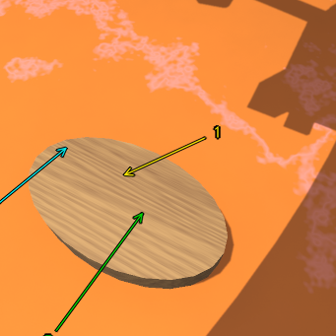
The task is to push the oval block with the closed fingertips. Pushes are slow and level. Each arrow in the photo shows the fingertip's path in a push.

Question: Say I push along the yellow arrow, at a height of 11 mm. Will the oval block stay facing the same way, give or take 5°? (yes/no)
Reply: no

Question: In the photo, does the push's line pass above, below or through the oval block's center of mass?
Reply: Above it

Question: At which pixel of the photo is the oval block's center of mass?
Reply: (126, 210)

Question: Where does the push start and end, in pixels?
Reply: From (204, 138) to (124, 174)
